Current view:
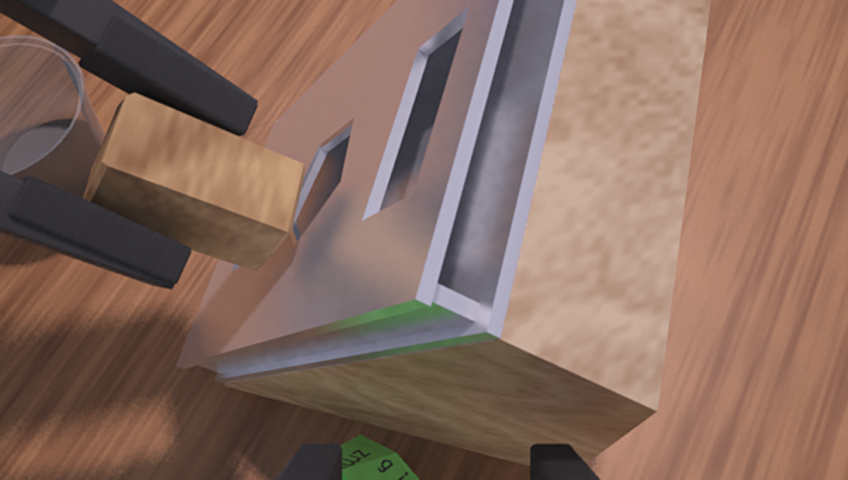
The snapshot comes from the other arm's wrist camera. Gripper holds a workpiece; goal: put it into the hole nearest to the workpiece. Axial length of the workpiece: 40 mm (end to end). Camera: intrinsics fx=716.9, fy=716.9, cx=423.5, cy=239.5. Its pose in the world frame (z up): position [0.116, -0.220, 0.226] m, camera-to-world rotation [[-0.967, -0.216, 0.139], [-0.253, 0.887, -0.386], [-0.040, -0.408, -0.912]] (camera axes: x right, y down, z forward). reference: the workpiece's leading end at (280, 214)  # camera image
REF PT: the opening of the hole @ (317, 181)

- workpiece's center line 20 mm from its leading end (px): (196, 182)
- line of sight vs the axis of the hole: 75°
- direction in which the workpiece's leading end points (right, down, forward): [0.82, 0.33, 0.47]
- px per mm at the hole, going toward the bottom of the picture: 4.2
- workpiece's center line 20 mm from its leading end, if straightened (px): (198, 175)
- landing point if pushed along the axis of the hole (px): (300, 223)
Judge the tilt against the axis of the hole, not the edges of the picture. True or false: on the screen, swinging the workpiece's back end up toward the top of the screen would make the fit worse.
False
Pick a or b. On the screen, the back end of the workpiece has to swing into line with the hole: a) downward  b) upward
b
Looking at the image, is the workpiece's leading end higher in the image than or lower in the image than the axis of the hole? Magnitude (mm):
11 mm lower
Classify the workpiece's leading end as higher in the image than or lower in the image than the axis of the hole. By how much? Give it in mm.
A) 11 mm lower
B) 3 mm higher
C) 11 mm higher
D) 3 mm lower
A
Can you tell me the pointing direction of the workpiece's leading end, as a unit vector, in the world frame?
[-0.80, -0.10, -0.59]
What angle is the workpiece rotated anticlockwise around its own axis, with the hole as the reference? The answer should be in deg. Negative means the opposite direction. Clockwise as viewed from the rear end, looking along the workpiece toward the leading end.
-14
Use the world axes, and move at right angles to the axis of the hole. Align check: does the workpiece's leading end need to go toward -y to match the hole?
yes
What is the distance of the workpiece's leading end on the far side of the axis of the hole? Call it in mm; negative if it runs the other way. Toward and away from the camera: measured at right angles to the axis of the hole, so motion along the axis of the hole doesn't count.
-3
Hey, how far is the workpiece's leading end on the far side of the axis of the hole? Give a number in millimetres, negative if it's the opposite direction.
-3
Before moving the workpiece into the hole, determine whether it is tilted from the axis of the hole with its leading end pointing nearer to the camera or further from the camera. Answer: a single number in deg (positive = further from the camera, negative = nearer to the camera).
4
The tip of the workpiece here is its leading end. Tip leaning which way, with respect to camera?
Away from the camera.
